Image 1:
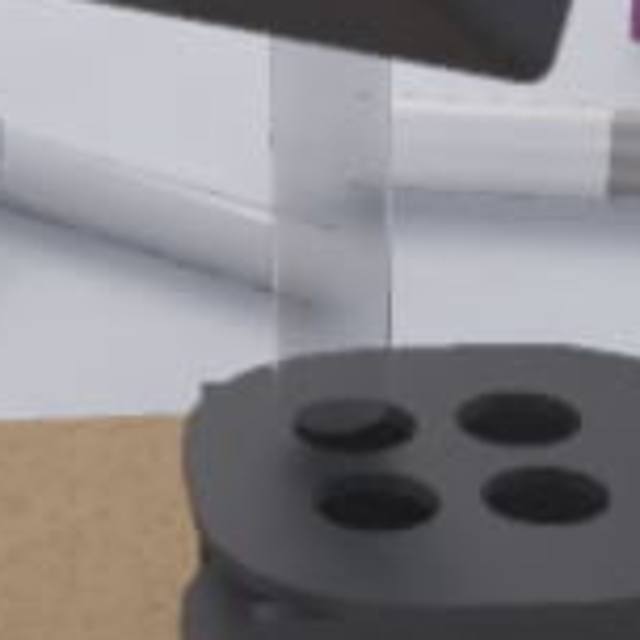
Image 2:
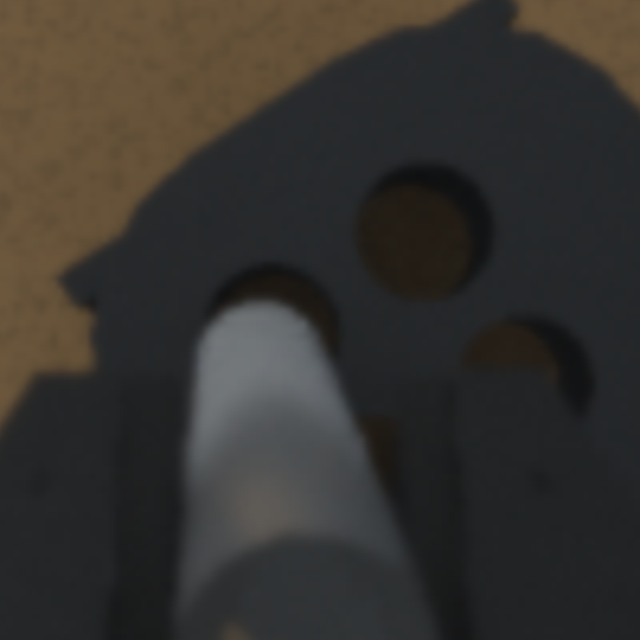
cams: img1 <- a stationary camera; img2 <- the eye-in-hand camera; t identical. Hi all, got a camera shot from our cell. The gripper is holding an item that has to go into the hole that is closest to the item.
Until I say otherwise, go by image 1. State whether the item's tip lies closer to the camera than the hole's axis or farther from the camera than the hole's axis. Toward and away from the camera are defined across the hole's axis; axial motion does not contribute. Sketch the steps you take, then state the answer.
Bottom at (333, 402), hole at (354, 425)
Gap along the axis ≈ 3.3 mm
Pushed straight in, it lands at (332, 435)
Its miss has a component of 10.7 px closer to the camera
Scale that way ≈ 5.08 px/mm
Offset = 10.7 / 5.08 = 2.1 mm
Final answer: Closer
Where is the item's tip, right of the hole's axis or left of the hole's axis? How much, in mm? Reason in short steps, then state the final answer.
Bottom at (333, 402), hole at (354, 425)
Gap along the axis ≈ 3.3 mm
Pushed straight in, it lands at (332, 435)
Its miss has a component of 21.5 px left
Scale that way ≈ 11.26 px/mm
Offset = 21.5 / 11.26 = 1.9 mm
Final answer: Left, 1.9 mm
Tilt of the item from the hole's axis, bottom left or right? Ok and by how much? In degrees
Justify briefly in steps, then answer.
Bottom at (333, 402)
30 mm back along its center line: (330, 118)
If it were straight, that would be at (342, 92)
The difference has a component of 10.4 px left
At about 11.75 px/mm, that's 10.4 / 11.75 = 0.9 mm
Its upper end leans asin(0.9 / 30) = 2° that way, so its bottom points right
Final answer: Right, 2°
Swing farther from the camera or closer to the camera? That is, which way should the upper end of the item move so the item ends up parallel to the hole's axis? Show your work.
If it were straight, the item would be seen about 63° from end-on
It's seen about 54° from end-on
Its upper end leans 63 - 54 = 9° closer to the camera, so its bottom points farther from the camera
Final answer: Farther
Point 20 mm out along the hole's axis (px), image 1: (360, 223)
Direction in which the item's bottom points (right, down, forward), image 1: [0.12, 0.80, 0.58]
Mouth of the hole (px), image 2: (272, 332)
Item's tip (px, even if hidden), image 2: (261, 366)
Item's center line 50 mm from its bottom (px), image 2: (284, 520)
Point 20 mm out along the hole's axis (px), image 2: (268, 327)
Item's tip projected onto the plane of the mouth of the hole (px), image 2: (261, 366)
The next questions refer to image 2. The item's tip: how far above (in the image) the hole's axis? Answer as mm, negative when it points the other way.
-2.7
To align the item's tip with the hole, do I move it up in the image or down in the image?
Up
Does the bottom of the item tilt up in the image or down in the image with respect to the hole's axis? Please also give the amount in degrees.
Up, 9°
